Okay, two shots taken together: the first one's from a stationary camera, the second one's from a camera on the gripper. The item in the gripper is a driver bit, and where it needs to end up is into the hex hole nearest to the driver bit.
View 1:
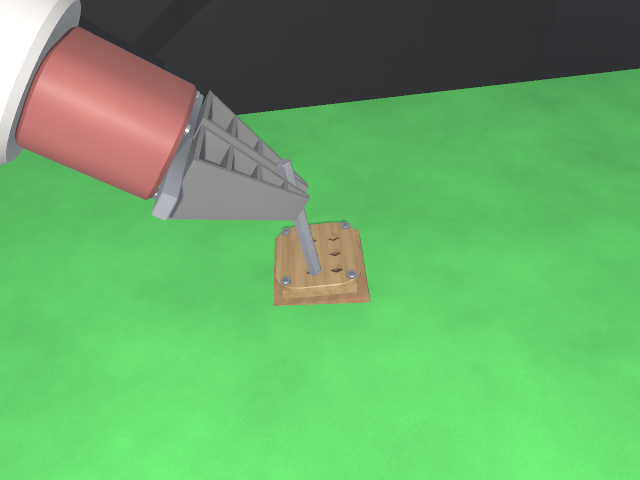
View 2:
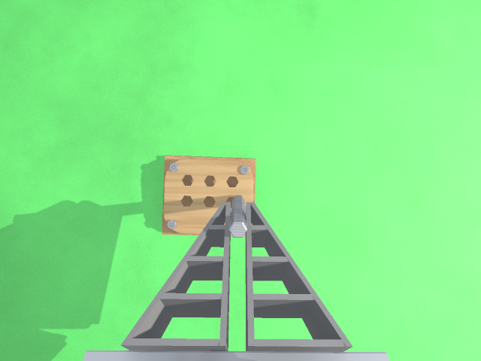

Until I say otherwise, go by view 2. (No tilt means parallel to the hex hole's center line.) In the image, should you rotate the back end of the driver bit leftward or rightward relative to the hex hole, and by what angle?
Rightward, 2°
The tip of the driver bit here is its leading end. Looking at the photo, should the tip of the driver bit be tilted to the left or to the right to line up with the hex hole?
To the left.
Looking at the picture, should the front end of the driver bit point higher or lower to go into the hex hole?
lower
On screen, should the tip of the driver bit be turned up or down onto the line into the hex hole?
down
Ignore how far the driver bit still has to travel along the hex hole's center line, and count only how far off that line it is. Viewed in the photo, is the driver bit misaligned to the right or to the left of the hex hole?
Right
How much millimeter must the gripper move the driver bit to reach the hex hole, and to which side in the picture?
3.8 mm to the left
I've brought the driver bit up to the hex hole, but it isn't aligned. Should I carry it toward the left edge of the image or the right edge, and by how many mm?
The left edge, 3.8 mm
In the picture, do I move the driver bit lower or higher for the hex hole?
Move it lower in the picture.
